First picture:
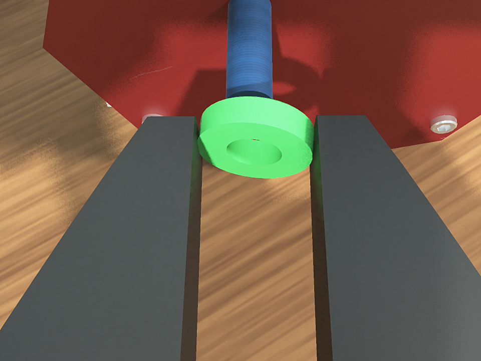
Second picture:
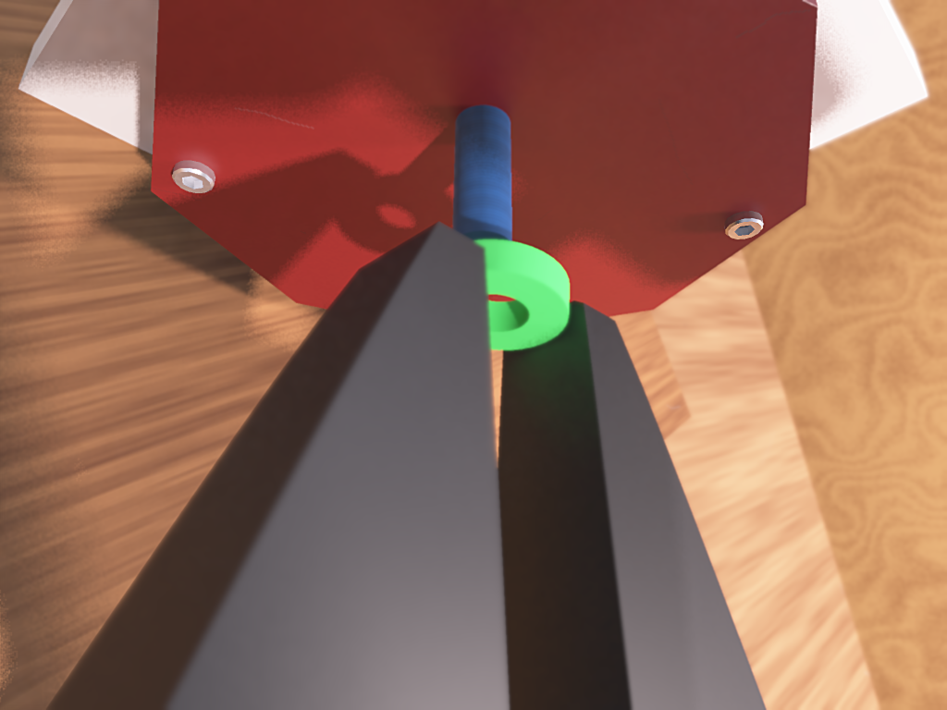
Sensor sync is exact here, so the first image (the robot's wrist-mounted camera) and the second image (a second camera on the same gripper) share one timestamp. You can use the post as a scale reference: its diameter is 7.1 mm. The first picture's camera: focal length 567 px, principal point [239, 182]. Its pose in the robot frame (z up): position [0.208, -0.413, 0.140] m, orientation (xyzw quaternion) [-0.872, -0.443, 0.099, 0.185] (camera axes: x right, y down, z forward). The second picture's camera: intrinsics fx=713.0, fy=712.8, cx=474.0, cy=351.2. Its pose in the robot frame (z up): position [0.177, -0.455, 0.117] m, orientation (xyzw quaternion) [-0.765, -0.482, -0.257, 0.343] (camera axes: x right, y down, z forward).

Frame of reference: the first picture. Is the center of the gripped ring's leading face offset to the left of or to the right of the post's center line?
right
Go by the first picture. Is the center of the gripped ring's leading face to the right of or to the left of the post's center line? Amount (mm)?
1.2 mm right
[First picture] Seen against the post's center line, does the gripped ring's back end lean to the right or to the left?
left
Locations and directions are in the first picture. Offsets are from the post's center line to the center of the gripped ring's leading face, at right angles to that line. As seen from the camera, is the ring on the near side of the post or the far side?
near
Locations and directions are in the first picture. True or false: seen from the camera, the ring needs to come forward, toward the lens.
False
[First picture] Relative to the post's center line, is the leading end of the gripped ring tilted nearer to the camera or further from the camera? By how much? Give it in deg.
0°
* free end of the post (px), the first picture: [249, 103]
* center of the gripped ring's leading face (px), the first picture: [257, 127]
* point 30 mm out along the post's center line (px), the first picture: [248, 302]
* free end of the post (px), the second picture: [482, 247]
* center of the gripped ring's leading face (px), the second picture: [497, 282]
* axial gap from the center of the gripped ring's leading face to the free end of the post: 4.8 mm
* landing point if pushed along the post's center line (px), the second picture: [497, 247]
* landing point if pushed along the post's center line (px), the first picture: [257, 99]
